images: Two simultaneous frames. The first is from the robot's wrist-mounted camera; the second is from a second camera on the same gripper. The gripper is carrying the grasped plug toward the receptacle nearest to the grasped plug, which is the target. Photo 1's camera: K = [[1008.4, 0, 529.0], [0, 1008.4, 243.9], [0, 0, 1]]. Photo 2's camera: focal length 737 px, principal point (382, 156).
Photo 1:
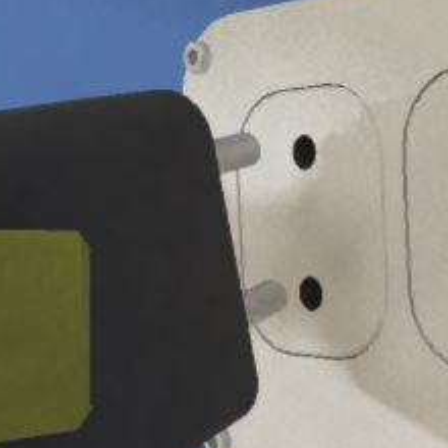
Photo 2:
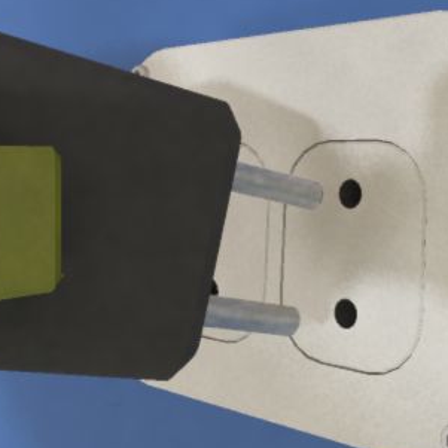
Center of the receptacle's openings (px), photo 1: (307, 223)
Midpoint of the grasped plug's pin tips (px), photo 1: (261, 222)
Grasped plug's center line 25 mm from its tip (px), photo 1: (127, 274)
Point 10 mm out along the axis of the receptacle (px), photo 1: (246, 226)
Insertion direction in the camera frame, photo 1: [0.59, -0.06, 0.80]
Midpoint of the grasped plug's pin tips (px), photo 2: (305, 258)
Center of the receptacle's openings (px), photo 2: (347, 253)
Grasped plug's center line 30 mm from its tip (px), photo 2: (107, 221)
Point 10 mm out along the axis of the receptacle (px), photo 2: (305, 256)
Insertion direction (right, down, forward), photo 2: [0.60, 0.06, 0.80]
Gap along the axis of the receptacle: 8.6 mm
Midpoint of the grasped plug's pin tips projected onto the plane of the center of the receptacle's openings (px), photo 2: (342, 255)
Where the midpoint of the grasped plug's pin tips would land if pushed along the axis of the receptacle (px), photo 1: (313, 219)
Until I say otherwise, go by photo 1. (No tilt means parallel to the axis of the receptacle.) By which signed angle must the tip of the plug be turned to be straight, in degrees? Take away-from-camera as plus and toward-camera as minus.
-17°
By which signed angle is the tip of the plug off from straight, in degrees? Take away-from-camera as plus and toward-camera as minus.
+17°
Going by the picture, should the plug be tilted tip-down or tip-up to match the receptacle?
tip-down
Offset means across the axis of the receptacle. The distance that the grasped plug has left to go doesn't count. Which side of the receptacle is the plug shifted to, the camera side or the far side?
The camera side, 1.2 mm.
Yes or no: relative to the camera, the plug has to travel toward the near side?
No
